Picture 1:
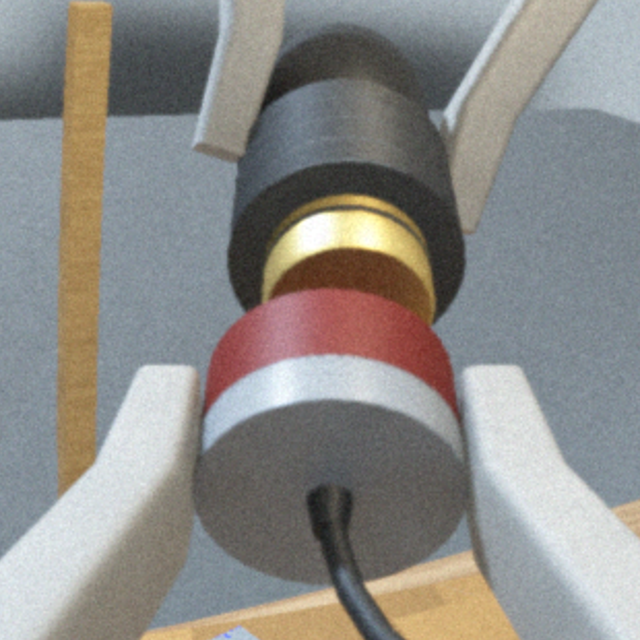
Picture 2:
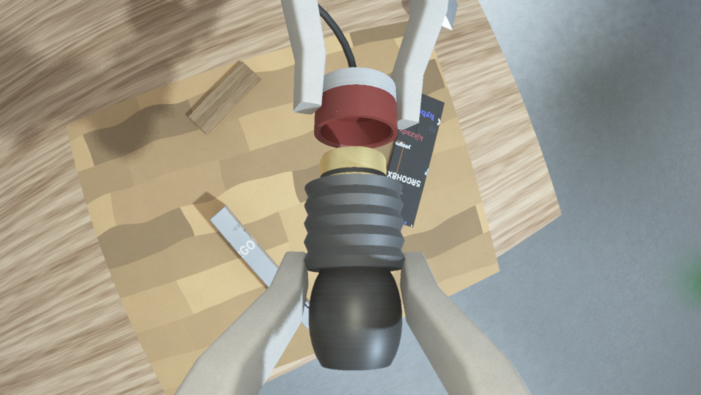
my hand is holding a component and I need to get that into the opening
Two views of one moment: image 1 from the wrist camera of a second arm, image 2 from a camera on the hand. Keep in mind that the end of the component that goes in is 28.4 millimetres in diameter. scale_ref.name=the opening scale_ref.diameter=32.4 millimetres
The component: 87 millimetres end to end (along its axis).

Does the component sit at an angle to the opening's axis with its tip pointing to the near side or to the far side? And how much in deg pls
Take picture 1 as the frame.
0°
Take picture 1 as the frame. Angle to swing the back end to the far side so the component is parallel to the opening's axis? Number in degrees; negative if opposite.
0
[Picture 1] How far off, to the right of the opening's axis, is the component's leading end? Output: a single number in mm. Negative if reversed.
3.1
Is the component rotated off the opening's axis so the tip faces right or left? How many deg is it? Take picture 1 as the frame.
right, 1°
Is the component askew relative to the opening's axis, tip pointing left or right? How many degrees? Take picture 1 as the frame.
right, 1°
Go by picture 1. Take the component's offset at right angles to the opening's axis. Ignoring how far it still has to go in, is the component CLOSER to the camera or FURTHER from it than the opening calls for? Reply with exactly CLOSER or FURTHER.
CLOSER
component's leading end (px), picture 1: [348, 314]
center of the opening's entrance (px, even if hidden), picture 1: [330, 388]
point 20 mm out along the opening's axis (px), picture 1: [330, 310]
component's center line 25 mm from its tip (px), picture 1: [345, 229]
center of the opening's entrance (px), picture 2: [355, 134]
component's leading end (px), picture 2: [352, 158]
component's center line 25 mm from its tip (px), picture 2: [353, 214]
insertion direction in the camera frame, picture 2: [0.00, -0.97, 0.26]
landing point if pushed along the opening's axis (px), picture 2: [352, 129]
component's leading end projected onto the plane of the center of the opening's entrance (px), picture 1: [349, 368]
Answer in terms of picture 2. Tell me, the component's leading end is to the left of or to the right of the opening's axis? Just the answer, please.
left
